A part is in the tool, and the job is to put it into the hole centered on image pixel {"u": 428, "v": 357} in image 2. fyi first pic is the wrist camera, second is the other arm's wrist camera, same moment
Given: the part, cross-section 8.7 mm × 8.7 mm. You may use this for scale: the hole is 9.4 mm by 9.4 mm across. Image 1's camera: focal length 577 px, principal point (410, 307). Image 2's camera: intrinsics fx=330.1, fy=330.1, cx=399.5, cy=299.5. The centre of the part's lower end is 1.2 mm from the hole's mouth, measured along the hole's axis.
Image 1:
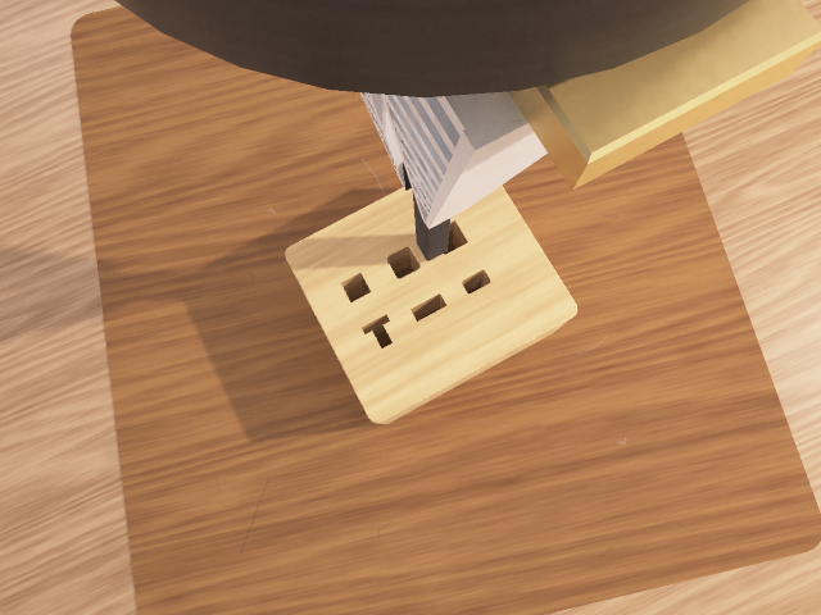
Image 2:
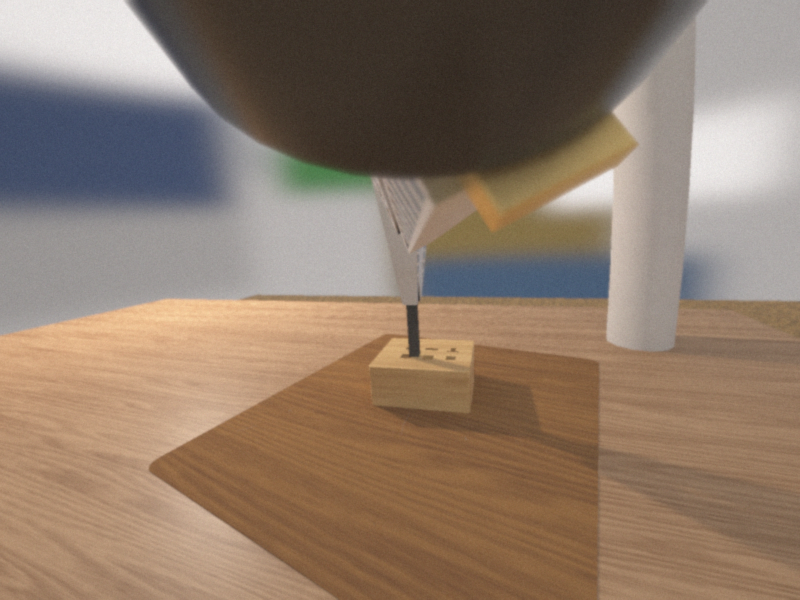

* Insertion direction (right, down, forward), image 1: [0.04, 0.21, 0.98]
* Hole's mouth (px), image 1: (403, 262)
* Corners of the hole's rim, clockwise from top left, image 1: (385, 257), (408, 245), (420, 267), (397, 279)
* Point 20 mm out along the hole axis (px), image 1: (400, 245)
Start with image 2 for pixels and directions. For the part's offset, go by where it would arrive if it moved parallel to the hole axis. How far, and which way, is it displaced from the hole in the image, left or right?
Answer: 12 mm left
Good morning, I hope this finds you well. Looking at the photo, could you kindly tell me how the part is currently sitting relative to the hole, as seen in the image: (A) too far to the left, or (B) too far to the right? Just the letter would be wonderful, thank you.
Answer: A
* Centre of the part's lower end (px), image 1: (432, 246)
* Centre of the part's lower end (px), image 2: (414, 355)
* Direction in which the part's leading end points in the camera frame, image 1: [0.04, 0.21, 0.98]
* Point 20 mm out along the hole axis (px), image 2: (427, 335)
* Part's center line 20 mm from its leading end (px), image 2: (413, 333)
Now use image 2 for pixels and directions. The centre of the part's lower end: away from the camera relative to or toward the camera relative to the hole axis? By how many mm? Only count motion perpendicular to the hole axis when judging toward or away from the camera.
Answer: Away, 3 mm
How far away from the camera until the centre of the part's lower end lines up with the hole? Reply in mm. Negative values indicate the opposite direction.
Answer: -3
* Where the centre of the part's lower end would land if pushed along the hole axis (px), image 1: (432, 247)
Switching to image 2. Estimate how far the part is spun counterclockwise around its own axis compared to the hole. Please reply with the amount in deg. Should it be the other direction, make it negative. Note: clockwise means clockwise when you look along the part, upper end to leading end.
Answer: 0
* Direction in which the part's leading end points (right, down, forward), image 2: [0.06, 0.98, 0.21]
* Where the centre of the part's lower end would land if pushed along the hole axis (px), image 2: (414, 356)
